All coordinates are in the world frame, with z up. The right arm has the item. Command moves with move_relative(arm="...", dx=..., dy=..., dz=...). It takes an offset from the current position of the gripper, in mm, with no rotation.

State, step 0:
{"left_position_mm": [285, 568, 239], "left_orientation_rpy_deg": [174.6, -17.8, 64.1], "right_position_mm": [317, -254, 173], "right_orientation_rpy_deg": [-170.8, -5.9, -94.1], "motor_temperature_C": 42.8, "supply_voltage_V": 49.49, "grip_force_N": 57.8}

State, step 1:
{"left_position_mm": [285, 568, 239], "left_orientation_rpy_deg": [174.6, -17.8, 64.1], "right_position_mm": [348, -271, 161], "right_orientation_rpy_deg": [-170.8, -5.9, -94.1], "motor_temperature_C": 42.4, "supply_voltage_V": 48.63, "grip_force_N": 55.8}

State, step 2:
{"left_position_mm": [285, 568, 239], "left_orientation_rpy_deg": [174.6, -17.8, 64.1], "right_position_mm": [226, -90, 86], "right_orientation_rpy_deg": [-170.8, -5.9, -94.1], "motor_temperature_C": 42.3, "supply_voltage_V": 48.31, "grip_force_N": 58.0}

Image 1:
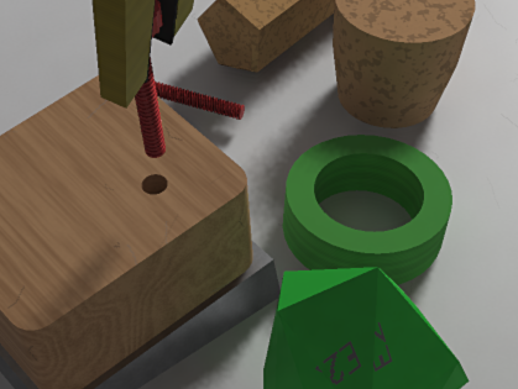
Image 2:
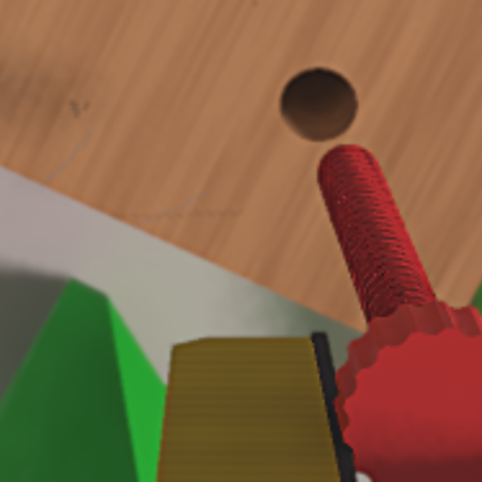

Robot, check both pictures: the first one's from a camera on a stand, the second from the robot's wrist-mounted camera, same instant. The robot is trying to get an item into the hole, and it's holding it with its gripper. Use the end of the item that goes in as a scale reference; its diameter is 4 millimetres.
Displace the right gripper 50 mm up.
move_relative(arm="right", dx=0, dy=0, dz=50)
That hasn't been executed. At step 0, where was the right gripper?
[317, -254, 173]
